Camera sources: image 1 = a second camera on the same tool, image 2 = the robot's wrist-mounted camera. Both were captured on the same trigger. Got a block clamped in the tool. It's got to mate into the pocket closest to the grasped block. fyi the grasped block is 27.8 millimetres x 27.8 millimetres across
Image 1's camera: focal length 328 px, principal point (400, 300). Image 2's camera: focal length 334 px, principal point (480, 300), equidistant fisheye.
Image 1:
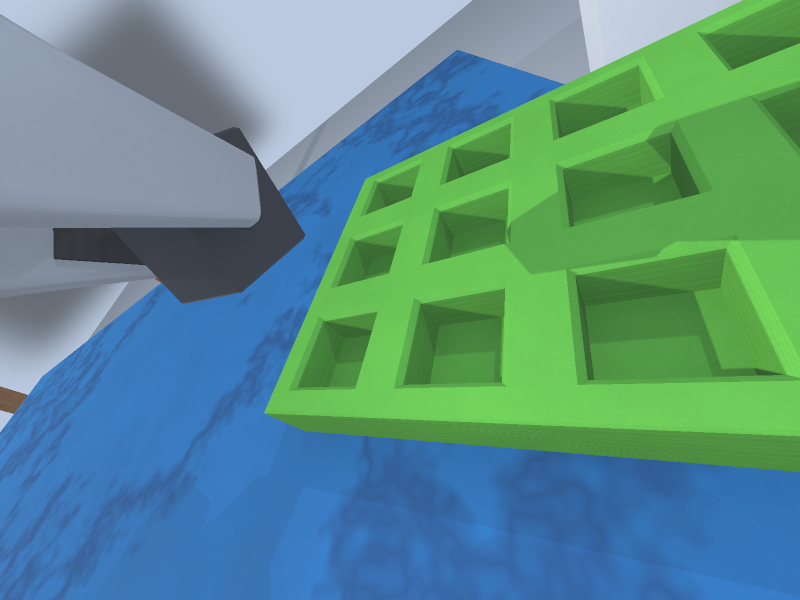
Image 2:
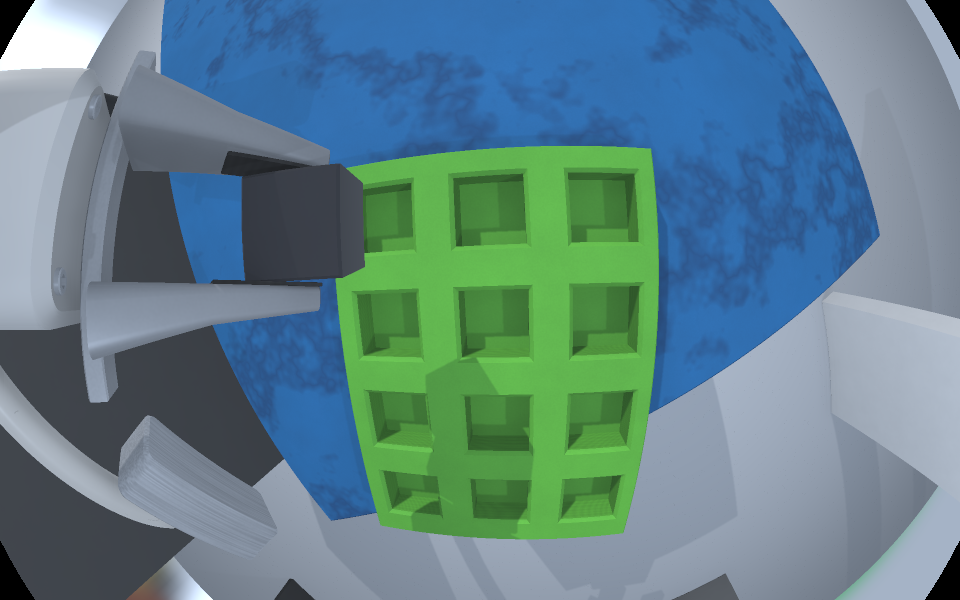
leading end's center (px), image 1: (246, 270)
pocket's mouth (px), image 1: (334, 347)
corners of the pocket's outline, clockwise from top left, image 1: (320, 319), (374, 308), (352, 383), (293, 385)
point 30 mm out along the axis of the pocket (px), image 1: (274, 304)
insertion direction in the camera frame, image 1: [0.53, 0.57, 0.63]
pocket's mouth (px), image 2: (379, 218)
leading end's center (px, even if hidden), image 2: (324, 227)
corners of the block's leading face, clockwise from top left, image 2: (288, 192), (361, 185), (363, 264), (291, 269)
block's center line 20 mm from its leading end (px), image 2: (303, 225)
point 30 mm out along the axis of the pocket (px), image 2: (347, 211)
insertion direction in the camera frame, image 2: [0.13, -0.14, 0.98]
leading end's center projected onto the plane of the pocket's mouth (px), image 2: (379, 233)
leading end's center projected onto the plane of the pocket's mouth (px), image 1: (347, 346)

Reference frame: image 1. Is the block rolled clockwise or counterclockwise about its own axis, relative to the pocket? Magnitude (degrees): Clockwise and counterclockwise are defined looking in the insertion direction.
2° clockwise

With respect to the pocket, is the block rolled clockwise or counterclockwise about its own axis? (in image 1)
clockwise

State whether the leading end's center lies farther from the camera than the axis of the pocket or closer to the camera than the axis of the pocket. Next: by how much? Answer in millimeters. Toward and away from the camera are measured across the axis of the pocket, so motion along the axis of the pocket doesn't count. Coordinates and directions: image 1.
6 mm closer

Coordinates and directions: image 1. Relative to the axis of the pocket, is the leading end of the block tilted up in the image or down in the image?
down

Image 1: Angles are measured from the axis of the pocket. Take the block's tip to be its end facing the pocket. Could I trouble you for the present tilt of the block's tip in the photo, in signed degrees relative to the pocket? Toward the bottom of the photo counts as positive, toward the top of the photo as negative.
+16°

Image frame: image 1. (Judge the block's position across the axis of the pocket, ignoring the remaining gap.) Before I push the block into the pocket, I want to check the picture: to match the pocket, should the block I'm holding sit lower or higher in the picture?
lower

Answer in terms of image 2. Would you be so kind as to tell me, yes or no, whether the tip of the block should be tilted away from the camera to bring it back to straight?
No

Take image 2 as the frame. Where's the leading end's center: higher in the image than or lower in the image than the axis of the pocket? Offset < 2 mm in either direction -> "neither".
lower

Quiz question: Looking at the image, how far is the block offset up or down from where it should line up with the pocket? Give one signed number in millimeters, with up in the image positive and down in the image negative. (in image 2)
-7 mm
